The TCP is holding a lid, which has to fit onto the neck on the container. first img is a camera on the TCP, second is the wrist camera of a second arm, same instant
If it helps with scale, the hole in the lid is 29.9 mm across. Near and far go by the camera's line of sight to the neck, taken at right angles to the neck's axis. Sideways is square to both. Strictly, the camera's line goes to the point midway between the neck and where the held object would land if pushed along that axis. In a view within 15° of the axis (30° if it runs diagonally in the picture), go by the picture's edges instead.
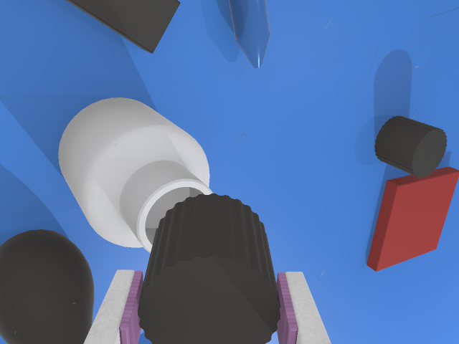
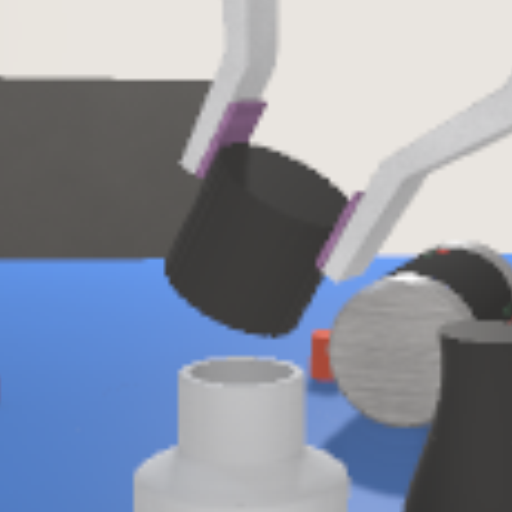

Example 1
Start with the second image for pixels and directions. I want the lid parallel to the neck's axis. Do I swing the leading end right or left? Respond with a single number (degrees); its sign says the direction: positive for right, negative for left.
24
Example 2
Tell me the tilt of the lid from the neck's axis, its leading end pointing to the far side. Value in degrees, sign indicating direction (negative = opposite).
17
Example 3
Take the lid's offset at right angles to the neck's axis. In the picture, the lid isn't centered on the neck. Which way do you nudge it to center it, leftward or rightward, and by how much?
Rightward, 2.2 mm
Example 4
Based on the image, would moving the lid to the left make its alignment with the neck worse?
Yes
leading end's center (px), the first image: [211, 243]
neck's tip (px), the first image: [179, 219]
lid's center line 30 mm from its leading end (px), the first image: [209, 314]
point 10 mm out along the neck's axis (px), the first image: [192, 234]
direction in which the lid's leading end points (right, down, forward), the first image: [-0.03, -0.41, 0.91]
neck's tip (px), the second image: [241, 371]
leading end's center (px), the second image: [232, 293]
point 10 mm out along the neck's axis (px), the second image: [241, 329]
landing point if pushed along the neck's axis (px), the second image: [232, 371]
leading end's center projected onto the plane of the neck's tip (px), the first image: [184, 215]
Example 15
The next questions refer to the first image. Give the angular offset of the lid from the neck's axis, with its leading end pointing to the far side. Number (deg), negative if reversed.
18
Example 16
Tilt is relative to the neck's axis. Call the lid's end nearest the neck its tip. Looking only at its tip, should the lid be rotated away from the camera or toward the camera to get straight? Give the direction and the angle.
Toward the camera, 18°
